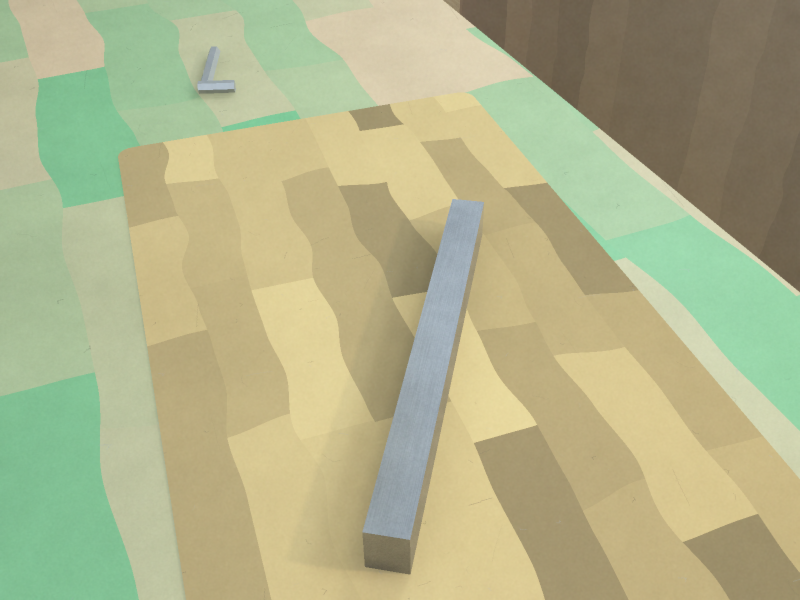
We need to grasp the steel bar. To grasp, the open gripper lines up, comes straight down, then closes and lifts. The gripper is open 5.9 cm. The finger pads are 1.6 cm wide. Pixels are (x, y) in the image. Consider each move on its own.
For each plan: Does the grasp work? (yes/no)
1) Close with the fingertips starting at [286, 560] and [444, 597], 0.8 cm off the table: no
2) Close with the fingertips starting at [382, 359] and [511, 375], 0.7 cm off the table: yes
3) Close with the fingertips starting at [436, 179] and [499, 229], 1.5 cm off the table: no
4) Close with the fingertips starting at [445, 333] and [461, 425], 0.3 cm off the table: no
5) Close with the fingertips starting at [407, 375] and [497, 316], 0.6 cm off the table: no
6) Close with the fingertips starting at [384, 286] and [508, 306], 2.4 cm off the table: no
